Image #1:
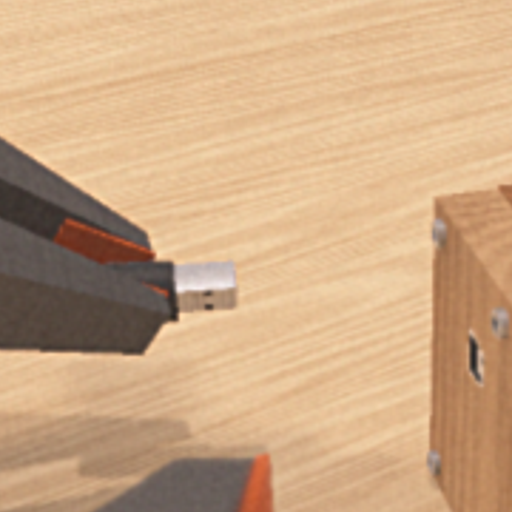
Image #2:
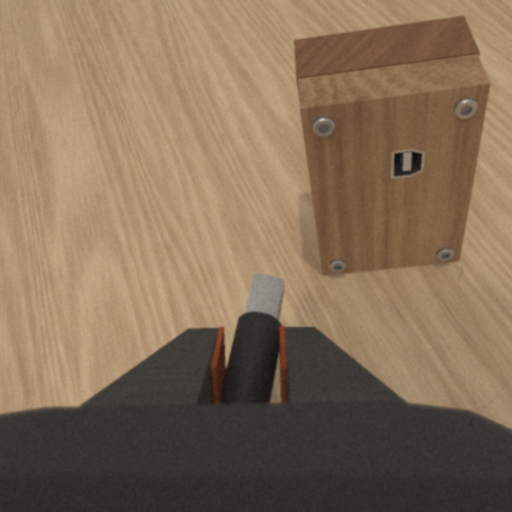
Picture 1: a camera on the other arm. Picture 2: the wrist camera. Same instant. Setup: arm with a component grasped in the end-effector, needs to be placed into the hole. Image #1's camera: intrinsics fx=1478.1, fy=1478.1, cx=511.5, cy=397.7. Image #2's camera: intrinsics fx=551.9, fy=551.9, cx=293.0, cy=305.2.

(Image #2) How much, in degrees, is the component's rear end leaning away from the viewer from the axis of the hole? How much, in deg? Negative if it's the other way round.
1
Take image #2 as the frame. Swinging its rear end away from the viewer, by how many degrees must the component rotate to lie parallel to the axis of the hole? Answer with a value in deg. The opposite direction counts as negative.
-1
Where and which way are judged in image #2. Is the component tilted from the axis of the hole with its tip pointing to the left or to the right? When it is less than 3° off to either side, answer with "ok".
Right
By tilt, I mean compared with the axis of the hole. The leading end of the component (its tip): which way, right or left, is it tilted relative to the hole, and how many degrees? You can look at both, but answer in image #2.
Right, 10°
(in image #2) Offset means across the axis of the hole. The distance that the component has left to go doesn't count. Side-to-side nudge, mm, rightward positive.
39.0 mm
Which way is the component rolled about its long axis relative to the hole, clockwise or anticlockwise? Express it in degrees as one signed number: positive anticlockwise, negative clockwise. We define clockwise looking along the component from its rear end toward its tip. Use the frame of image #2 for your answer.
-9
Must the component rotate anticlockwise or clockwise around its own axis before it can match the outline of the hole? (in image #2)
Anticlockwise
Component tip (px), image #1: x=236, y=287
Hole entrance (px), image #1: x=476, y=360
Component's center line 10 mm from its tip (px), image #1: x=186, y=290
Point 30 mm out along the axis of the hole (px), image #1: x=322, y=384
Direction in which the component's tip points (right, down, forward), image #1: [0.99, -0.08, 0.15]
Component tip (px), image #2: x=269, y=284
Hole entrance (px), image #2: x=407, y=163
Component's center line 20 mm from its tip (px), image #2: x=254, y=356
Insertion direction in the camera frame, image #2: [-0.03, -0.81, 0.59]
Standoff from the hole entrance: 38.2 mm
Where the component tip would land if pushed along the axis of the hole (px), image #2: x=268, y=178
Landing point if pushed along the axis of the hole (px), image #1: x=416, y=263
